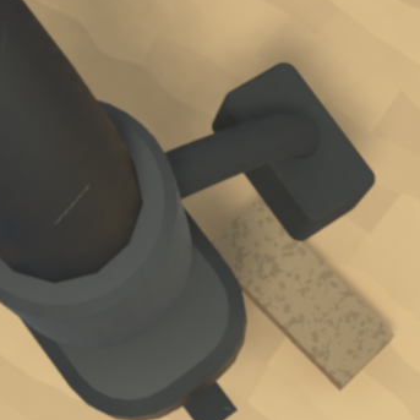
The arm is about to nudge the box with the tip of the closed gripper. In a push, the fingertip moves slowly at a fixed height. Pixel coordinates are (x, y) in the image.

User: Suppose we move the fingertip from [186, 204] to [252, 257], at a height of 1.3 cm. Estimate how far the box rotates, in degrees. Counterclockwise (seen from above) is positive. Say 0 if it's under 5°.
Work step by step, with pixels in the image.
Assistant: In the image, it goes mostly right.
The center of mass is at [298, 294].
The push's line passes through the center of mass.
Pushing right, through the center of mass, slides it with almost no turn.
Answer: 0
